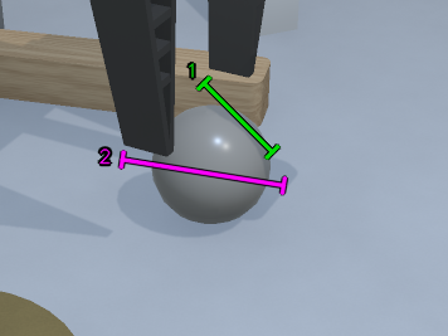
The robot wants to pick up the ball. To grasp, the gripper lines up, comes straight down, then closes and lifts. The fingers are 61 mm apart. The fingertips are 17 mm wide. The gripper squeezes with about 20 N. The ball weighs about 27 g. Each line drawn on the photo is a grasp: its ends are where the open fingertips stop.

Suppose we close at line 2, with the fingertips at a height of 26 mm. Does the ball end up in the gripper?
Yes
